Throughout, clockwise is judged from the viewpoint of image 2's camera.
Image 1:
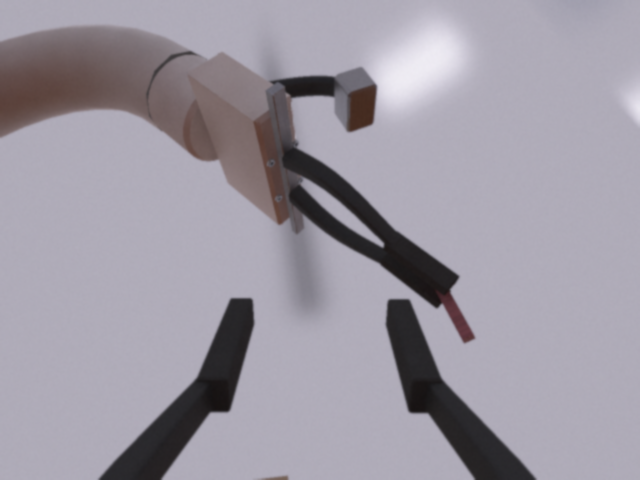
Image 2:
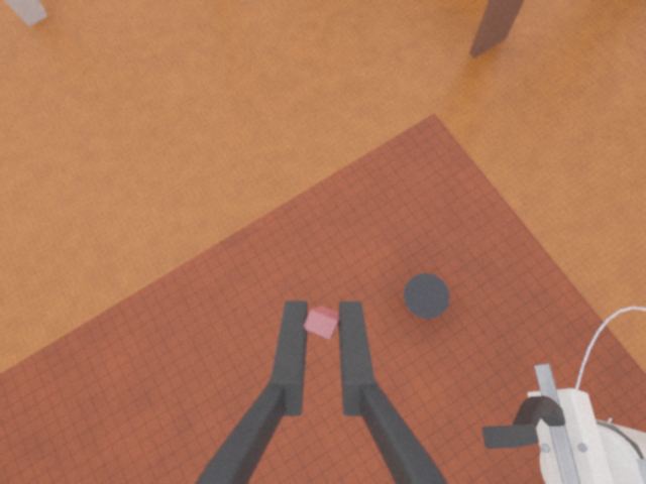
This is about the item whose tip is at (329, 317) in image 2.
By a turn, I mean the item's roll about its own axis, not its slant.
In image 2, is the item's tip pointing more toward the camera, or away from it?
Away
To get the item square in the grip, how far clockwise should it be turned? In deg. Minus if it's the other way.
-22
